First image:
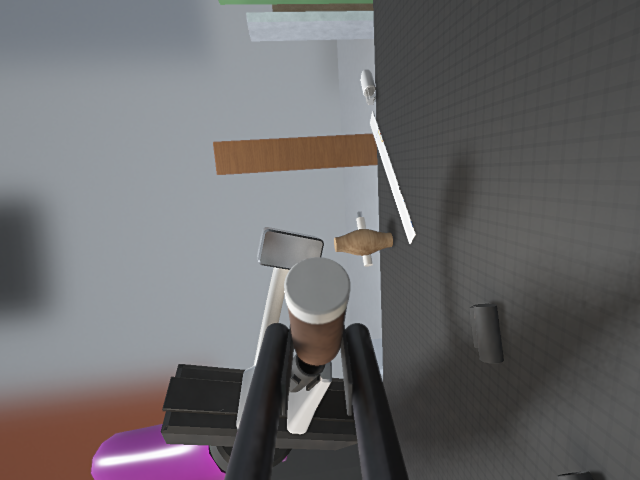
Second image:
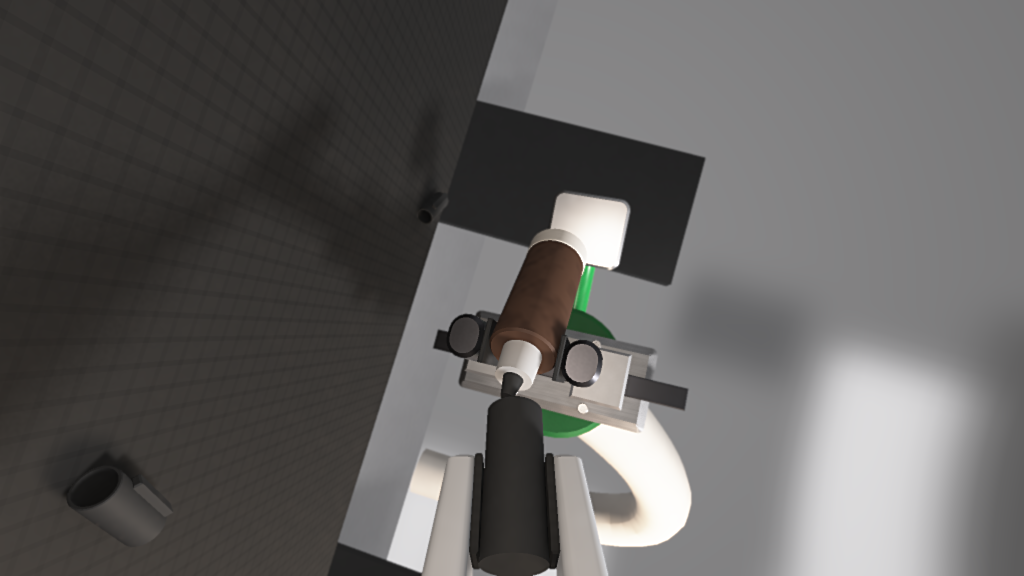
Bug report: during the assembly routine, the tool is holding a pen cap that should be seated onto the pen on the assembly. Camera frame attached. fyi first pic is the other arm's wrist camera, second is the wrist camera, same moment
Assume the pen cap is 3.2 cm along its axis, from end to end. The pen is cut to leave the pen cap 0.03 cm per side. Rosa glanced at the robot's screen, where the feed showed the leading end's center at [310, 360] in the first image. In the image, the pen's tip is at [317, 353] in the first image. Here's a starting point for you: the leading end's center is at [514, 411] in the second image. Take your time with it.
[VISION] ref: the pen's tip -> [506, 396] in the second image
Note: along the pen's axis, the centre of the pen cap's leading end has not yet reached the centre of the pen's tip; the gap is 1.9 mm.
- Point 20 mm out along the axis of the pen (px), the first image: [317, 369]
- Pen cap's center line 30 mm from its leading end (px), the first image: [294, 377]
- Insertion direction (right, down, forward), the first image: [0.01, -0.62, -0.78]
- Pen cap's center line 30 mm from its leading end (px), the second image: [514, 553]
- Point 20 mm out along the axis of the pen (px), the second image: [477, 478]
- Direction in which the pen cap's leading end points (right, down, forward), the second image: [0.01, -0.66, 0.75]
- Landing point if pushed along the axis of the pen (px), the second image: [517, 404]
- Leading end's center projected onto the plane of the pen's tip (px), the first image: [310, 359]
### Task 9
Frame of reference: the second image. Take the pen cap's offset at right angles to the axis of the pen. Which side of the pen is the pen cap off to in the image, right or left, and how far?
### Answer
Right, 2.9 mm
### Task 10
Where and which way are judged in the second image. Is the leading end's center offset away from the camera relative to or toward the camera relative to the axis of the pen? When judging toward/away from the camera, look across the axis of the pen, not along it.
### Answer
Away
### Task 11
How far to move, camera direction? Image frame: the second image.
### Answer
1.7 mm toward the camera.
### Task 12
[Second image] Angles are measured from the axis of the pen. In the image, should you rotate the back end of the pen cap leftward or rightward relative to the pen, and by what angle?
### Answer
Leftward, 15.5°
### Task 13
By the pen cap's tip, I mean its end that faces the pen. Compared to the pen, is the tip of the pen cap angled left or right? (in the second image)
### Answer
Left.
